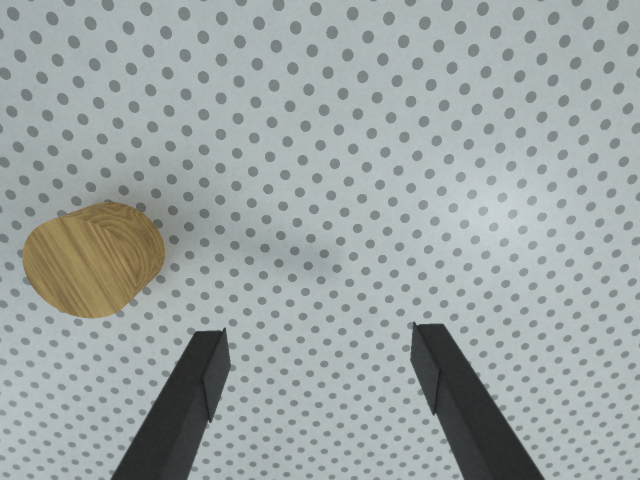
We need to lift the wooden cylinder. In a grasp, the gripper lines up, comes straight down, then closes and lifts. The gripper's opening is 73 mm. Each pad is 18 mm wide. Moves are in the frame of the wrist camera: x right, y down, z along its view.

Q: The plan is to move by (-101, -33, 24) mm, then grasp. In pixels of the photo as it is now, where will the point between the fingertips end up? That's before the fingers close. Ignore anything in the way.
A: (104, 257)

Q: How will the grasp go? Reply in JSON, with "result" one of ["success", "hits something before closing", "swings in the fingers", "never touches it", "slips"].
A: {"result": "success"}

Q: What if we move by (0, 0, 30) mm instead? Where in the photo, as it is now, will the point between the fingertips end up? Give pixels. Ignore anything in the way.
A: (320, 324)

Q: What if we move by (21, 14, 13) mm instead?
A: (367, 366)

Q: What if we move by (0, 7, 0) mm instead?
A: (320, 360)

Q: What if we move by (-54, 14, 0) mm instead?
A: (185, 379)
